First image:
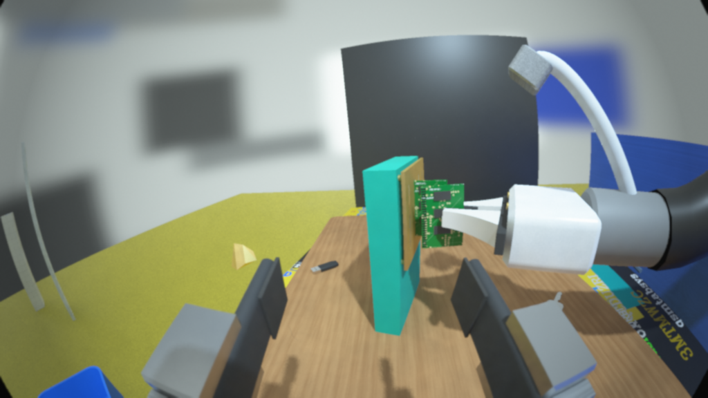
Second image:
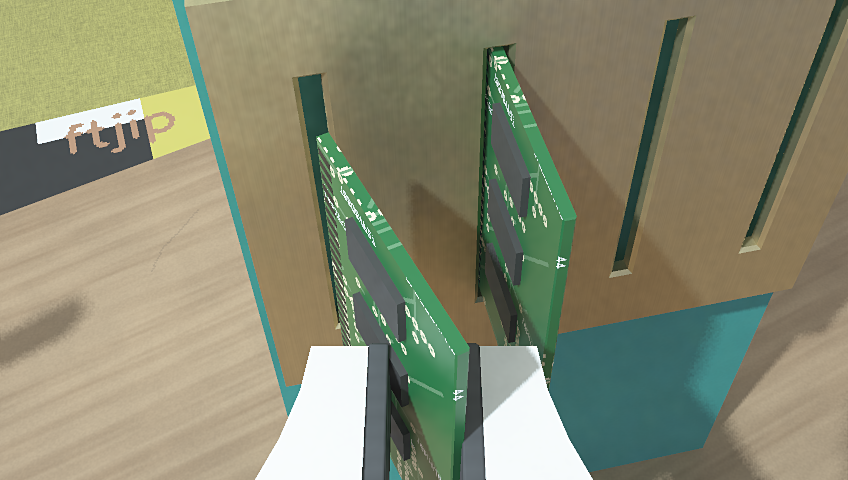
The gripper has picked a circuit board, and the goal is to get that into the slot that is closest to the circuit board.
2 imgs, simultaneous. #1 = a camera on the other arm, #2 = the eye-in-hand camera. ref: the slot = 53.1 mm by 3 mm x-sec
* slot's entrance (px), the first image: [410, 217]
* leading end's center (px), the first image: [421, 218]
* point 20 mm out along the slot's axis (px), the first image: [434, 218]
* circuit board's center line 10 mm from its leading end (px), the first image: [433, 217]
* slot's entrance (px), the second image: [331, 220]
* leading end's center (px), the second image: [338, 271]
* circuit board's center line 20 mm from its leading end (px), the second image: [401, 380]
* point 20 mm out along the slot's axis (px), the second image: [353, 330]
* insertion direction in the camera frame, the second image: [-0.21, -0.74, 0.64]
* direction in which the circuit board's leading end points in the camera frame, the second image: [-0.45, -0.67, 0.59]
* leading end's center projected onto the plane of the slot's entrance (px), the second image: [328, 222]
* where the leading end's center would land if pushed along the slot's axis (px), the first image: [409, 218]

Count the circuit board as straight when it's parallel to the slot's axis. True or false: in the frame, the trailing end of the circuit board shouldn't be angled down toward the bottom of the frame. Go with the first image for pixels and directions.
False

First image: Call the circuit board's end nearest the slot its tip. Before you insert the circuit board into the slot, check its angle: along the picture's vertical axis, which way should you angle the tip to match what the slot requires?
Up

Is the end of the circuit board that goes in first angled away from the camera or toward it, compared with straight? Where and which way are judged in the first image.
toward

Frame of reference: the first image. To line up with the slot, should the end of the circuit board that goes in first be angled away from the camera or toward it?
away

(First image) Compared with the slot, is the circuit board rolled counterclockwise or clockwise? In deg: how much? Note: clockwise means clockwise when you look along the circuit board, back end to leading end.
1° clockwise

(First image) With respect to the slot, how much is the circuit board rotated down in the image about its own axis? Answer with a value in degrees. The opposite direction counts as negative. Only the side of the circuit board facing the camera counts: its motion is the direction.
-1
